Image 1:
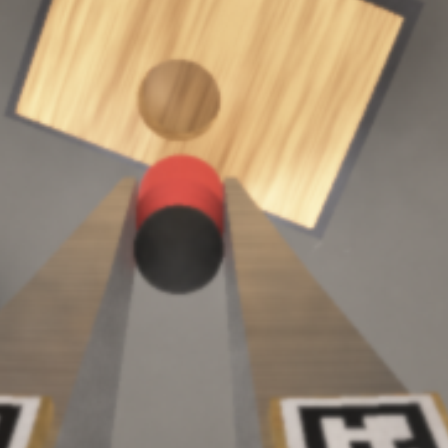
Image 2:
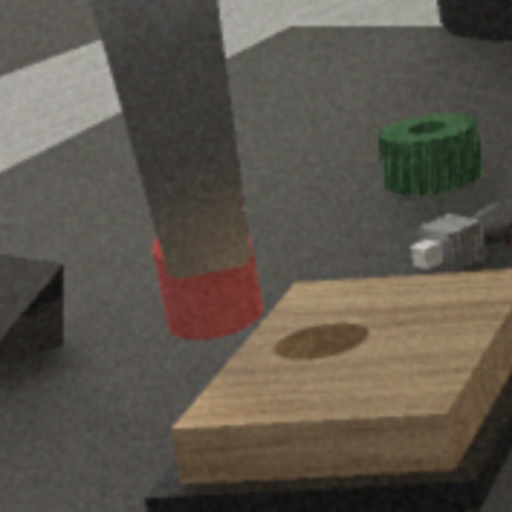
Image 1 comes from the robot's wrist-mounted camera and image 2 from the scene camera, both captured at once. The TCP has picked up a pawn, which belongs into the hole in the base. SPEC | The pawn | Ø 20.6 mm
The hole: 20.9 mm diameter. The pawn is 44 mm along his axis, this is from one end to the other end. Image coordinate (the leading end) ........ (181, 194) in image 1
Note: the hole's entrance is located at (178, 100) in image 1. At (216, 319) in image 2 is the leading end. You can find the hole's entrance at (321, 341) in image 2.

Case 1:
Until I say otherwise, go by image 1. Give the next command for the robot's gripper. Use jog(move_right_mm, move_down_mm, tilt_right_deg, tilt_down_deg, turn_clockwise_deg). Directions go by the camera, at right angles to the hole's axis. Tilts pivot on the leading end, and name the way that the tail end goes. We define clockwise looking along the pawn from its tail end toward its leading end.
jog(-1.6, -21.3, -5, -2, 0)
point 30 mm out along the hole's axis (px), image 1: (163, 125)
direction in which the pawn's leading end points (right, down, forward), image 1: [0.00, -0.31, 0.95]
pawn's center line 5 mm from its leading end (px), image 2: (212, 298)
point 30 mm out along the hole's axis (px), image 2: (301, 211)
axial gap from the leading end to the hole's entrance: 10.0 mm
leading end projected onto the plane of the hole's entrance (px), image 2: (223, 362)
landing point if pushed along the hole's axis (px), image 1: (185, 183)
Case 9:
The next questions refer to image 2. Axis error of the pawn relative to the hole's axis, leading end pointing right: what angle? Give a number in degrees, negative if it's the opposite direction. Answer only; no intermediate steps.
2
